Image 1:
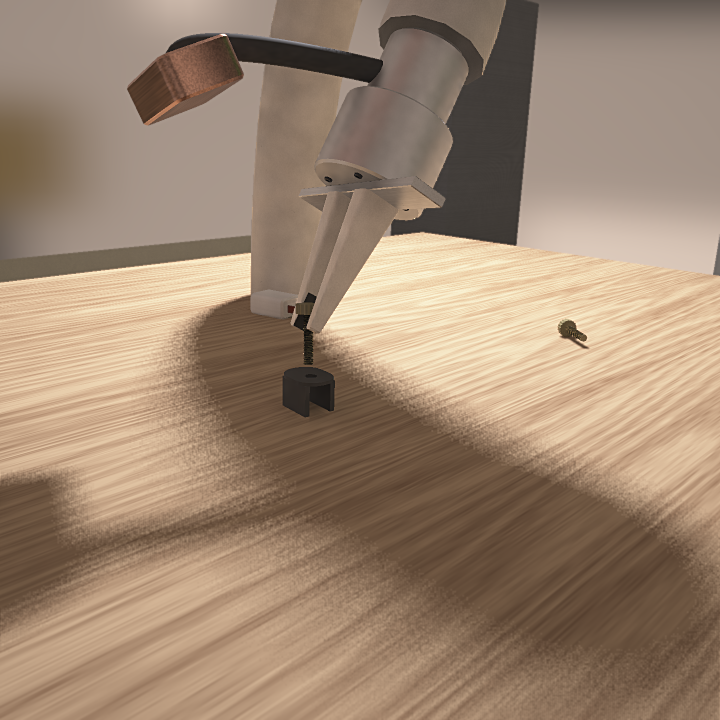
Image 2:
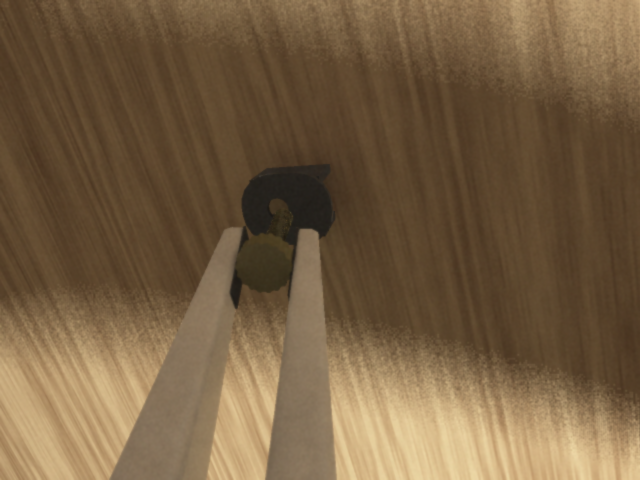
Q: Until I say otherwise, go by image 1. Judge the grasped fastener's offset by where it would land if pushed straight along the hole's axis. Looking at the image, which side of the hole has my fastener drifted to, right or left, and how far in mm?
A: Left, 1.4 mm

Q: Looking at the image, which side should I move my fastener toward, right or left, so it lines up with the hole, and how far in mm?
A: Right, 1.4 mm

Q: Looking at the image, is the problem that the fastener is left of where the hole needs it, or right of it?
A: It's left of it.

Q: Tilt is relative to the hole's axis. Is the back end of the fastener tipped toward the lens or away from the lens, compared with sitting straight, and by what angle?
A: Away from the lens, 8°

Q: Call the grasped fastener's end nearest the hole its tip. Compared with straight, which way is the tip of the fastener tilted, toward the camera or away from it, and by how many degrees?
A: Toward the camera, 8°

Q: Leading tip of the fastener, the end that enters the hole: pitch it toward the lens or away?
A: Away

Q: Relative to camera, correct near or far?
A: Near

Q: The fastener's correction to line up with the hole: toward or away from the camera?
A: Toward

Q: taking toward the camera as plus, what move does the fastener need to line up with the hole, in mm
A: +3.5 mm
